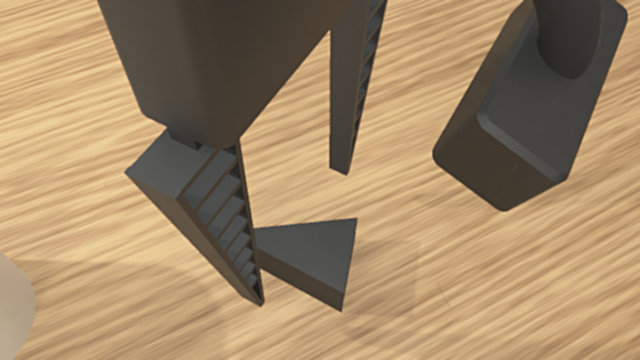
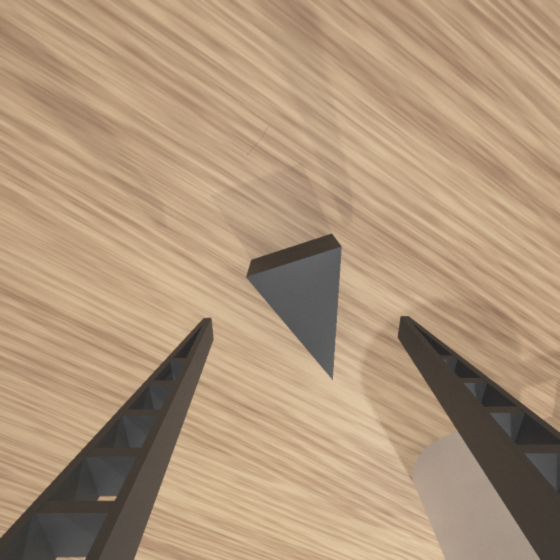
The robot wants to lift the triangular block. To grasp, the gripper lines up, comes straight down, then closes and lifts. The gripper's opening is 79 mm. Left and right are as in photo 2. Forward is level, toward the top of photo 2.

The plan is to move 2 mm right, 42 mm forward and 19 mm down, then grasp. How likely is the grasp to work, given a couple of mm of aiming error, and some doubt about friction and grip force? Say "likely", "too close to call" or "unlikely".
unlikely

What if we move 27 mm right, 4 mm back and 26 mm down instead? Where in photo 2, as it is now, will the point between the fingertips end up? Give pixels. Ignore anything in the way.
(353, 308)

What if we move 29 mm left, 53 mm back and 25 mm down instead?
(247, 388)

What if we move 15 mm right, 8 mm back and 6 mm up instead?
(343, 352)
